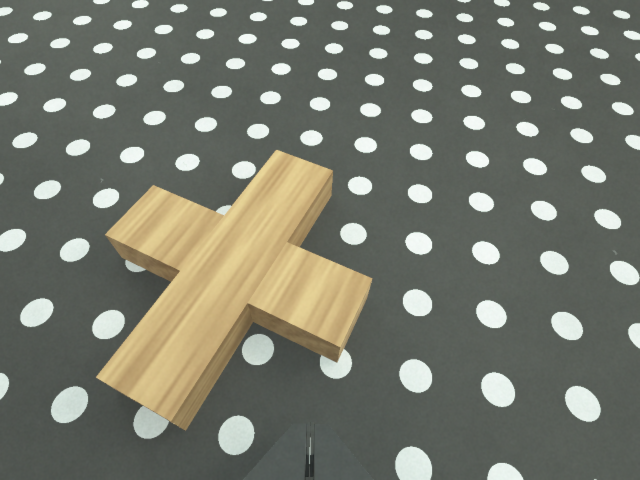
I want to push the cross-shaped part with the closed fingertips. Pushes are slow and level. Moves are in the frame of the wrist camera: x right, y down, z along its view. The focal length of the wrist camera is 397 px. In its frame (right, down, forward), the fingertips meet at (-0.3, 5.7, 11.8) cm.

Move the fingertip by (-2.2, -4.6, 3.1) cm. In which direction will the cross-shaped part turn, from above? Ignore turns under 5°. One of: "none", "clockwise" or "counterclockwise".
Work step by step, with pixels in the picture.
The push goes from (310, 432) to (252, 268).
In the picture, it goes mostly up.
The center of mass is at (238, 267).
The push's line passes right of the center of mass.
Pushing up, right of the center of mass, turns it counterclockwise.
Answer: counterclockwise

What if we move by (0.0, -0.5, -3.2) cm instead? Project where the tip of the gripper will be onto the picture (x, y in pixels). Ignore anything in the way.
(306, 479)
